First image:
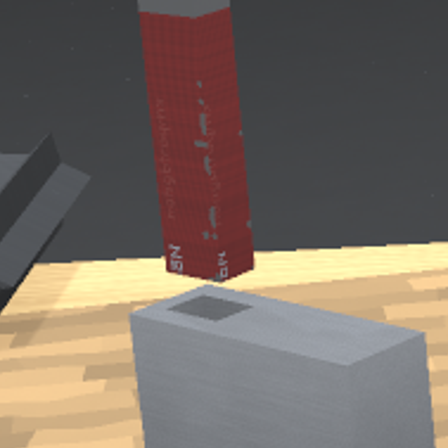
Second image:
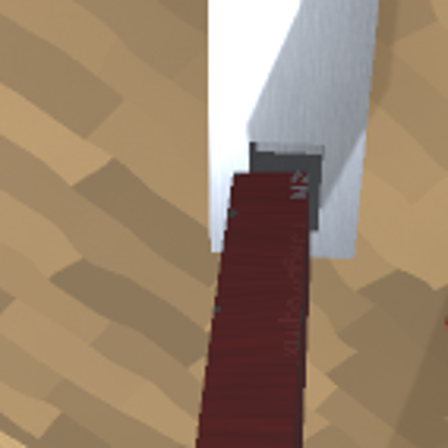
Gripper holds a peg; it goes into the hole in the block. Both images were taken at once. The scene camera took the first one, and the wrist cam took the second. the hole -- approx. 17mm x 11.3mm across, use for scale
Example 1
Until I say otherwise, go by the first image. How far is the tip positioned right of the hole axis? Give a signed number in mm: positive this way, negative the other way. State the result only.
+1
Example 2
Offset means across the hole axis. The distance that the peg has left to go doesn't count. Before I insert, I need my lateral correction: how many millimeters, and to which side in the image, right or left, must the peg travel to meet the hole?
1 mm, left
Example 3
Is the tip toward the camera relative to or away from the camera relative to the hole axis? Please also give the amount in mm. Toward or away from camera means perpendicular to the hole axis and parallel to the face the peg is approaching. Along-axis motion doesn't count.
1 mm away
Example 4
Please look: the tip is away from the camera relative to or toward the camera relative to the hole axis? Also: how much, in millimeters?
1 mm away
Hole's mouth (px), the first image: (209, 307)
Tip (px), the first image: (210, 270)
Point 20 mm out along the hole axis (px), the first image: (199, 222)
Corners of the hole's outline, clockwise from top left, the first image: (165, 309), (202, 294), (254, 306), (216, 321)
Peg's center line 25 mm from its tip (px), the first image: (200, 162)
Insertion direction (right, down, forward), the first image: [0.08, 0.96, 0.26]
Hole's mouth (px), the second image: (284, 187)
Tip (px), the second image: (273, 217)
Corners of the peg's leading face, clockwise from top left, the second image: (233, 172), (307, 171), (311, 259), (240, 260)
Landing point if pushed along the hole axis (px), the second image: (276, 185)
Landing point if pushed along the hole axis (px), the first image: (214, 306)
